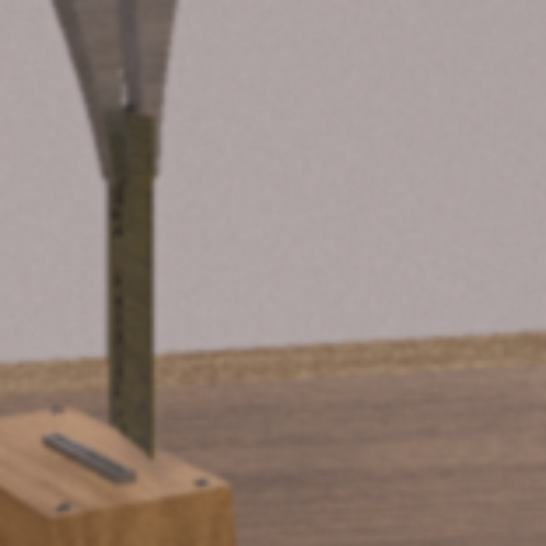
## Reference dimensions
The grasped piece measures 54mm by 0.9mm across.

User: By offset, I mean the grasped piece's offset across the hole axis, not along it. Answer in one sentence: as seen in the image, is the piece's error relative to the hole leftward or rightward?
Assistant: Its error is rightward.

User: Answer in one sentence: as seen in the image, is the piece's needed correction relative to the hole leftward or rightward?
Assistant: Its needed correction is leftward.

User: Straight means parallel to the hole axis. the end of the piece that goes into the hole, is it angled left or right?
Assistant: left

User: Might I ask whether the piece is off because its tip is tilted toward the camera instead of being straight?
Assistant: Yes

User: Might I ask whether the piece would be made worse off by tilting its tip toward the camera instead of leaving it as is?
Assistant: Yes

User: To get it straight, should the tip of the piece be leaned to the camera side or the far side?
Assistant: Lean it 2° to the far side.
